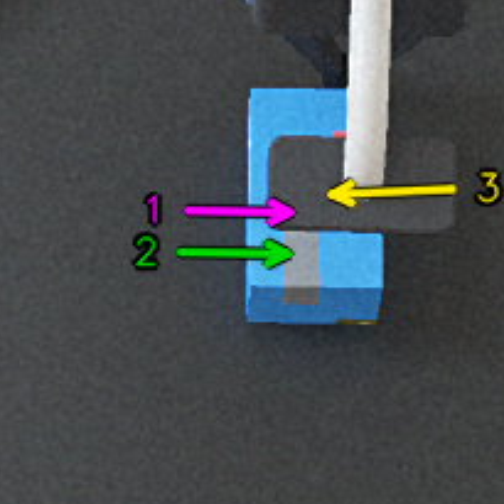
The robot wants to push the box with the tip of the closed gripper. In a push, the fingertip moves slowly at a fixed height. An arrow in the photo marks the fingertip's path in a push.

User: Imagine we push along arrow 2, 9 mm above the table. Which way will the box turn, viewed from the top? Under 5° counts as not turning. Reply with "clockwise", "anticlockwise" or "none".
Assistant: anticlockwise
